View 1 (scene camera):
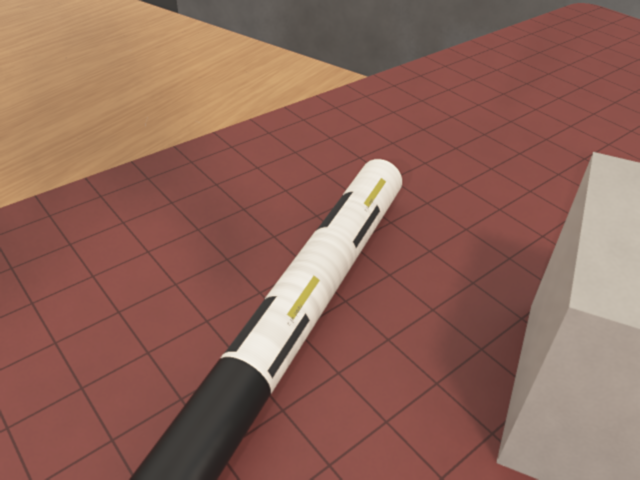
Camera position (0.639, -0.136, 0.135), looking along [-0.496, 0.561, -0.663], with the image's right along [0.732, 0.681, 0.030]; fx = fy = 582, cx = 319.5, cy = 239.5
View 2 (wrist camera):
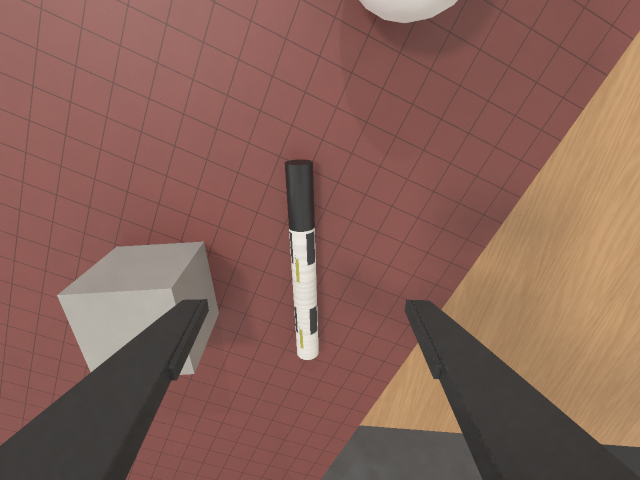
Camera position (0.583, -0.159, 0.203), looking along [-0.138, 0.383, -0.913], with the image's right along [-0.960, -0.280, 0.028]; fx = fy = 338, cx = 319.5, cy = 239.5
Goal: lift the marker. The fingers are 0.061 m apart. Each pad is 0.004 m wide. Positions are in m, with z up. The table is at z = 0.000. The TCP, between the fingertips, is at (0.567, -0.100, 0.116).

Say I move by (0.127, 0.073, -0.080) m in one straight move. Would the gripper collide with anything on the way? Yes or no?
Yes

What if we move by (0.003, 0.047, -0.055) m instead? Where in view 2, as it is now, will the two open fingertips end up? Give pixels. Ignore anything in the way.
(218, 314) and (337, 314)

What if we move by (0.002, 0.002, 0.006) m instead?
(196, 318) and (402, 319)

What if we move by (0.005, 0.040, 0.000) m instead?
(175, 394) and (348, 392)

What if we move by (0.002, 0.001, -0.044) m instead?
(230, 245) and (372, 247)

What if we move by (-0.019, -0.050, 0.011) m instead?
(311, 173) and (571, 178)

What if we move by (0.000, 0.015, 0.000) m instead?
(201, 341) and (388, 341)

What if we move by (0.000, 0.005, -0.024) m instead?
(223, 278) and (384, 278)

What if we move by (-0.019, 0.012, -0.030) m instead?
(271, 296) and (417, 296)
